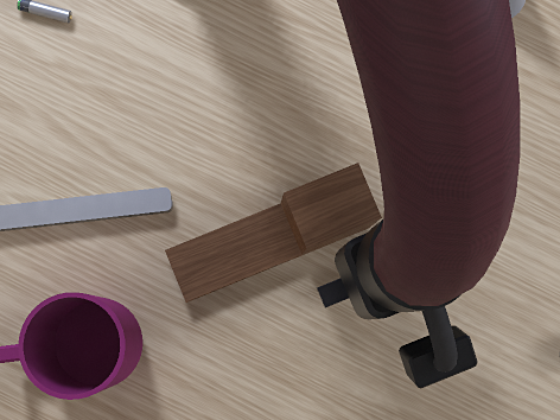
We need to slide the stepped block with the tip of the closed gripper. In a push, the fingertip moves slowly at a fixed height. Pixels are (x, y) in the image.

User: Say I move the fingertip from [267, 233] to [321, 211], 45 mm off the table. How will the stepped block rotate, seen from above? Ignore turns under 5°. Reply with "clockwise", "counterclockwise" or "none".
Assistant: none
